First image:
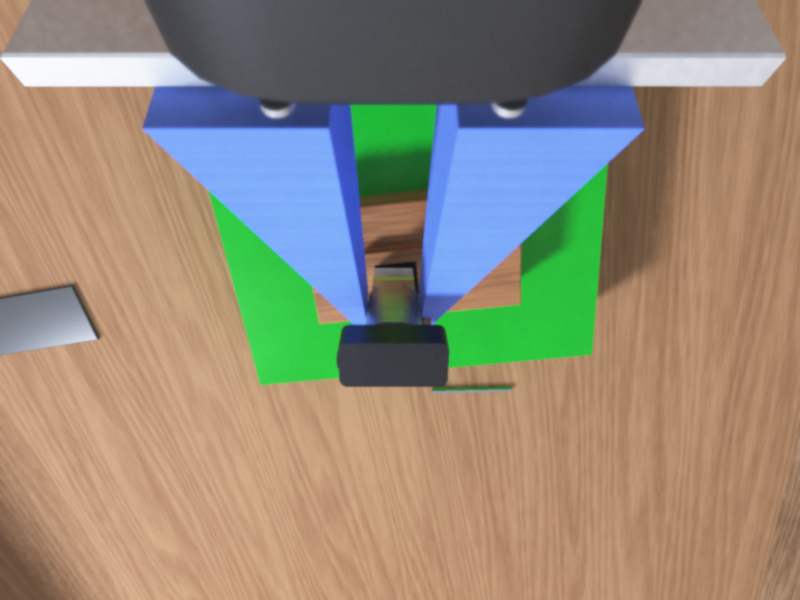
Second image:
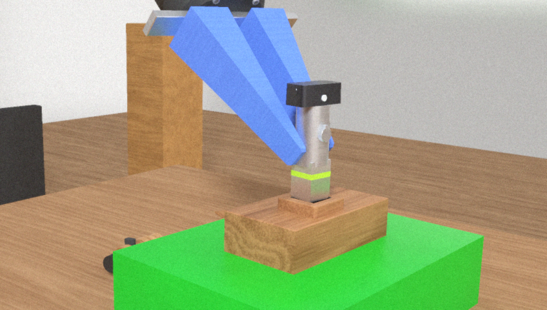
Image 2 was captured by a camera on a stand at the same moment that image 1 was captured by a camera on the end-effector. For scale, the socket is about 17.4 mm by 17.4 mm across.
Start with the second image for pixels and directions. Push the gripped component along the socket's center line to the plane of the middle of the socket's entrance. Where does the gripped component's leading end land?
(309, 198)

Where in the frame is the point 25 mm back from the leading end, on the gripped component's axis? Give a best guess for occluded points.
(311, 158)

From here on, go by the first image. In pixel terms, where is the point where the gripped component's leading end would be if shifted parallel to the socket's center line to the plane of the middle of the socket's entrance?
(393, 284)

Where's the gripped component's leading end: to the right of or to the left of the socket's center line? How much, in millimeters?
left, 2 mm

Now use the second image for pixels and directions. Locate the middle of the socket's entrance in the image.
(311, 197)

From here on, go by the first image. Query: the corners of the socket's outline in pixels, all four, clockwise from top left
(376, 266), (414, 262), (418, 298), (380, 302)

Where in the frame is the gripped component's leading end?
(393, 284)

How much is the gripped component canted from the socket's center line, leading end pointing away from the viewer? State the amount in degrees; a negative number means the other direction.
0

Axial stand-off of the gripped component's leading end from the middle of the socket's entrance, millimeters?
0 mm

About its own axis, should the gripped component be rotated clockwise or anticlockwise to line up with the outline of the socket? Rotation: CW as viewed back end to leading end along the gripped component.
anticlockwise

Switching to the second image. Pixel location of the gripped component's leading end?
(309, 197)

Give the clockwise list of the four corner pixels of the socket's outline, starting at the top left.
(291, 197), (308, 192), (330, 197), (313, 202)

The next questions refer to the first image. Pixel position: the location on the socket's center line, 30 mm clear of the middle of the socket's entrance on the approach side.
(398, 309)

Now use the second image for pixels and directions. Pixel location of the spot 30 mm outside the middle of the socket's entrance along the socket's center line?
(313, 149)

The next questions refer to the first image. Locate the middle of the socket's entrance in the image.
(397, 282)
